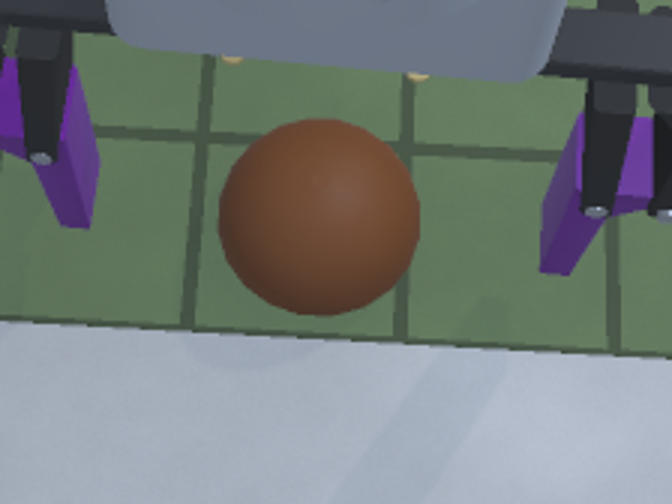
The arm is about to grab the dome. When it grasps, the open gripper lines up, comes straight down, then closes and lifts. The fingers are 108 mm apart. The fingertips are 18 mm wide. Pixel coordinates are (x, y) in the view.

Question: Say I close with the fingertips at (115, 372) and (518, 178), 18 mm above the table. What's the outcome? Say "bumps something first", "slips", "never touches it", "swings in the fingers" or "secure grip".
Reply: slips
